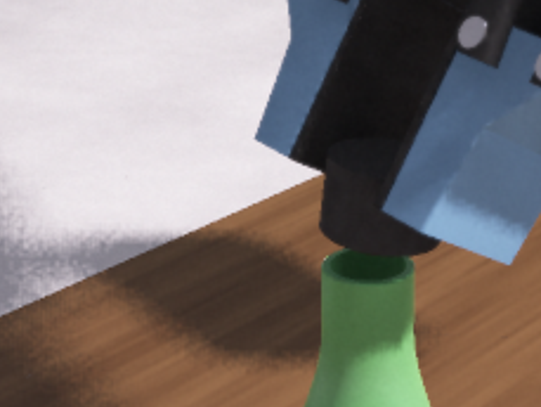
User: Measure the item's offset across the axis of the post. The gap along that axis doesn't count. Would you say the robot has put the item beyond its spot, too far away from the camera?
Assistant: No

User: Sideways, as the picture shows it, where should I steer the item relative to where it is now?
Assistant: Further left

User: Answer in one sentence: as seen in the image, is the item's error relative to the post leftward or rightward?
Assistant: Its error is rightward.

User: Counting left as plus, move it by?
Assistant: 2 mm

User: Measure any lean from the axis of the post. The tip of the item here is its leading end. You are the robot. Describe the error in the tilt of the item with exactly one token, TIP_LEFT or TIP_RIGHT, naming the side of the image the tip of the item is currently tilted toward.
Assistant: TIP_LEFT

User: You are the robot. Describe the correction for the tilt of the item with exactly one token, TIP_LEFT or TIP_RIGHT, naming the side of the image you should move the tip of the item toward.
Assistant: TIP_RIGHT

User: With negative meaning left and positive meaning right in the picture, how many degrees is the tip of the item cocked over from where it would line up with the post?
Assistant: -6°
